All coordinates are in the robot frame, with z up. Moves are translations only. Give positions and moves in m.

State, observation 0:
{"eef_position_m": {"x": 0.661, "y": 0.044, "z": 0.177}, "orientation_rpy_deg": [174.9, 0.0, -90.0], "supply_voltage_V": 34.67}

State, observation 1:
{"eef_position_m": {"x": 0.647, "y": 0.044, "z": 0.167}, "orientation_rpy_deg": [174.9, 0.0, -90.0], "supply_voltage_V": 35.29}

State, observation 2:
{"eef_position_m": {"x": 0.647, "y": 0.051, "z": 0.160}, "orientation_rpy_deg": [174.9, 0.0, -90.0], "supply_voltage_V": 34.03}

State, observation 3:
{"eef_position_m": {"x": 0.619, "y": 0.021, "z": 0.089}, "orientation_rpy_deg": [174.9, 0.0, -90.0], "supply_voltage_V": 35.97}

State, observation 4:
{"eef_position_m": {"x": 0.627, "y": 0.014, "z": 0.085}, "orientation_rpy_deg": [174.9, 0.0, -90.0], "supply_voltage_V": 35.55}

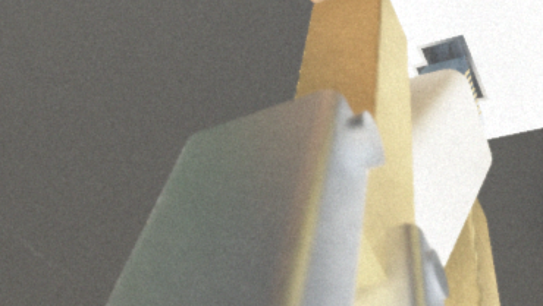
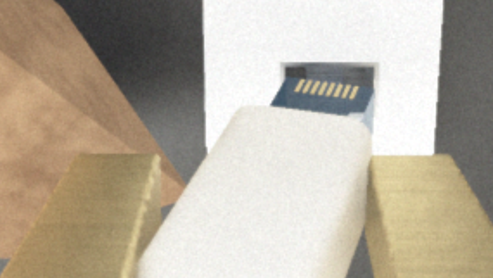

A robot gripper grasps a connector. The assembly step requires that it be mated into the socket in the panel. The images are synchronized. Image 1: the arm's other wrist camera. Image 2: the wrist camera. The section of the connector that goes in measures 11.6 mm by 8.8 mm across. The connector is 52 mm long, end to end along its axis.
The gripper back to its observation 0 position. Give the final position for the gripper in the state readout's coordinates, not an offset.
{"x": 0.661, "y": 0.044, "z": 0.177}
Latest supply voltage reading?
35.55 V
